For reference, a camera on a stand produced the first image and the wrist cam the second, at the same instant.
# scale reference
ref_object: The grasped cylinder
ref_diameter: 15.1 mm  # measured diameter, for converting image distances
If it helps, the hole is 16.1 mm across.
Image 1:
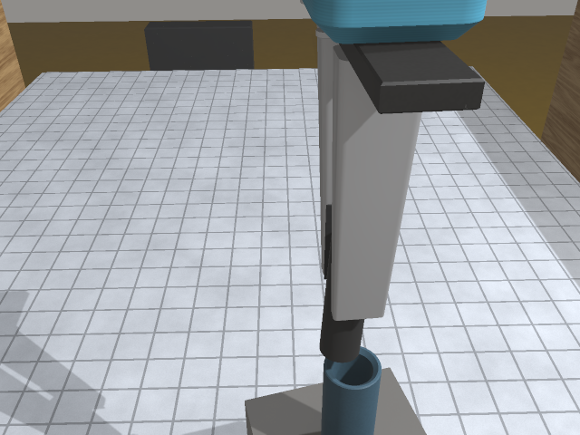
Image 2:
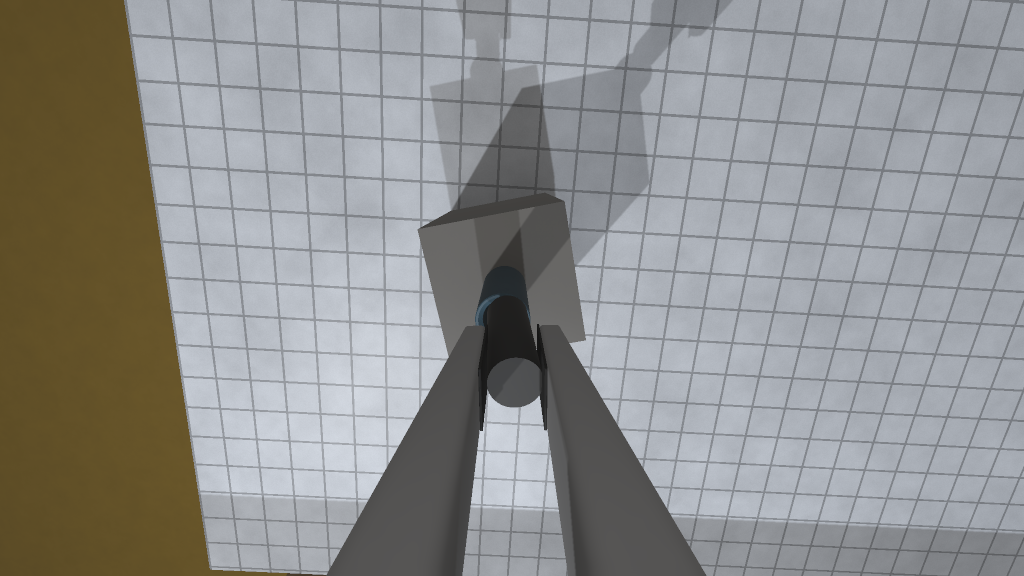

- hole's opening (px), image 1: [352, 365]
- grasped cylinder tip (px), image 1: [339, 348]
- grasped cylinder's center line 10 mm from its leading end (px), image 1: [342, 327]
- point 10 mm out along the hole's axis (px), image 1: [354, 346]
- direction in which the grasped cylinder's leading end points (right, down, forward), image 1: [-0.05, 0.86, 0.50]
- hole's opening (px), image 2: [502, 320]
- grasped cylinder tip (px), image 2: [507, 314]
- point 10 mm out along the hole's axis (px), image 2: [502, 329]
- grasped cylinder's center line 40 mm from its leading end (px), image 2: [513, 367]
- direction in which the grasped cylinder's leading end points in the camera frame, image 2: [-0.06, -0.32, 0.95]
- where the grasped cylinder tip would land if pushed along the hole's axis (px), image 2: [507, 308]
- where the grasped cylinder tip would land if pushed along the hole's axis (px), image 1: [338, 362]
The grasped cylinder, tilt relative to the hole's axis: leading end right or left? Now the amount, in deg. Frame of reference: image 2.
left, 3°
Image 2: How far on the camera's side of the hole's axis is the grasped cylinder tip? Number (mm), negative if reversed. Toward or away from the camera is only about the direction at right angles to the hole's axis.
5
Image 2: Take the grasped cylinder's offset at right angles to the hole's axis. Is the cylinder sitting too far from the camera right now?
No
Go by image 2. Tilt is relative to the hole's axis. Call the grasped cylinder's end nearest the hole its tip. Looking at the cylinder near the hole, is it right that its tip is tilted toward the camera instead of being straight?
Yes
